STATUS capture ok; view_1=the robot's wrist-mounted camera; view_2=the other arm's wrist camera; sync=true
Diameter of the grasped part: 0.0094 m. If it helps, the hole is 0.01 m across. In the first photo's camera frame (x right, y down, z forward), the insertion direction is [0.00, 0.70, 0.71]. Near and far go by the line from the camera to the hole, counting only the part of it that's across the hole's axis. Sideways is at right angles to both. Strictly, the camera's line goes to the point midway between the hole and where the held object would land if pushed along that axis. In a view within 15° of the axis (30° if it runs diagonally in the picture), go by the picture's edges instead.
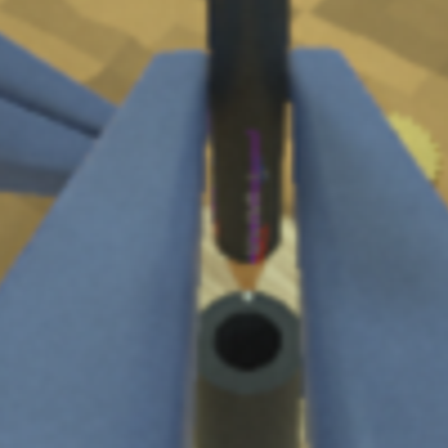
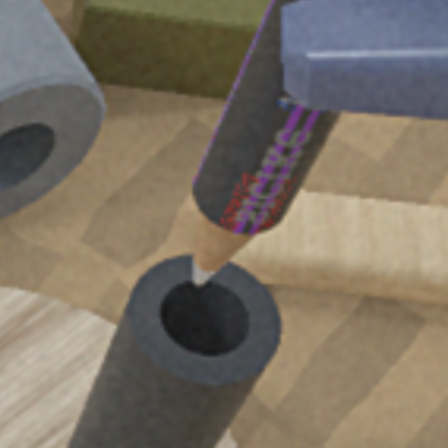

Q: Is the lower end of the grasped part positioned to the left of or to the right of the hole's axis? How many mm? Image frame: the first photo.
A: 0.2 mm left
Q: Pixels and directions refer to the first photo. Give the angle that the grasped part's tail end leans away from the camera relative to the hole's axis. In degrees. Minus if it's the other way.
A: 0
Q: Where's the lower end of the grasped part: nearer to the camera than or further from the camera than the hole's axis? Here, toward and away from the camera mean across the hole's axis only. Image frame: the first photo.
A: Further
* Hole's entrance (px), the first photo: [247, 340]
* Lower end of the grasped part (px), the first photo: [246, 298]
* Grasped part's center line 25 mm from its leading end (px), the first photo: [247, 187]
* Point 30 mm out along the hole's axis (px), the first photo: [248, 213]
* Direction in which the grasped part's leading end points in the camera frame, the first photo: [0.00, 0.70, 0.71]
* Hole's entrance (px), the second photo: [204, 317]
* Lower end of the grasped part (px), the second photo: [198, 281]
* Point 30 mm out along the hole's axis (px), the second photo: [296, 141]
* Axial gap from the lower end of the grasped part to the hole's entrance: 6.9 mm
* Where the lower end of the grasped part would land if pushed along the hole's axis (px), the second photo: [181, 316]
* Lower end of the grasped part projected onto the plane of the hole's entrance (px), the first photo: [246, 324]
